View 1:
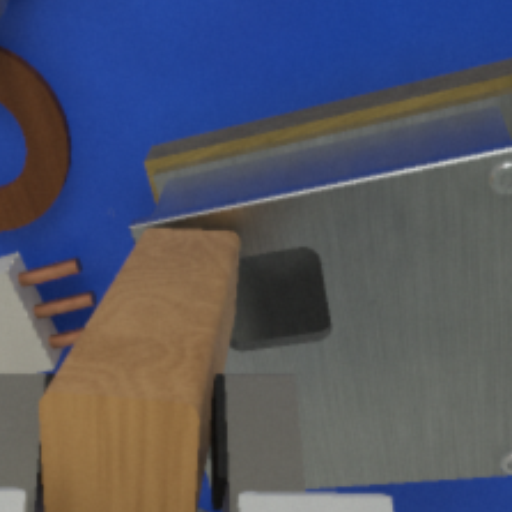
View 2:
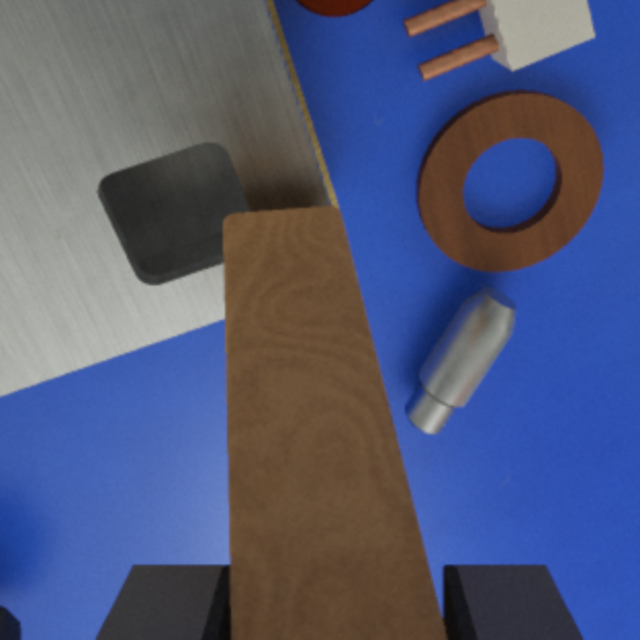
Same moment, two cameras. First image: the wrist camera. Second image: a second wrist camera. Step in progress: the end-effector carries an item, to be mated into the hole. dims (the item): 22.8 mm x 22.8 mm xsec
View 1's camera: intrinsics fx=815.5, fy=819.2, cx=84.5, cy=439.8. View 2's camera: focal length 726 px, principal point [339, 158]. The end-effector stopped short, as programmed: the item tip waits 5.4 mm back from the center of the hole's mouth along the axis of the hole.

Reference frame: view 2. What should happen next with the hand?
Swing the item's tail end 11 degrees toward the camera, pivoting on its tip. Roll it 15 degrees counterclockwise, as seen from its tail end. Shift the item 19 mm left and 8 mm toward the camera. Then guide it straight in.
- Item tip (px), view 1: [188, 277]
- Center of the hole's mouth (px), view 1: [270, 302]
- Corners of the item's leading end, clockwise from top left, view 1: [141, 227], [240, 231], [233, 326], [140, 320]
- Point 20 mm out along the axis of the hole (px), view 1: [263, 348]
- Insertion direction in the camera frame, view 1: [0.24, -0.64, 0.73]
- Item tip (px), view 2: [284, 255]
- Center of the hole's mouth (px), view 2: [181, 216]
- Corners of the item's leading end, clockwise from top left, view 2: [221, 214], [342, 204], [340, 292], [230, 303]
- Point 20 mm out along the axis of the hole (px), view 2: [178, 266]
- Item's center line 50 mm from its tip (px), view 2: [313, 485]
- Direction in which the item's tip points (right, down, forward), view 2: [-0.15, -0.54, 0.83]
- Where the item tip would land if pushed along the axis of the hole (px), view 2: [281, 243]
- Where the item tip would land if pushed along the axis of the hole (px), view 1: [191, 266]
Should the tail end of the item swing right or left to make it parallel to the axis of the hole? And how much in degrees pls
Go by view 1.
0 degrees
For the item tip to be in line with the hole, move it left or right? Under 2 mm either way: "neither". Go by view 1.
Right
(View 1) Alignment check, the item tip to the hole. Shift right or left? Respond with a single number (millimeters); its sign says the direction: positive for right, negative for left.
20
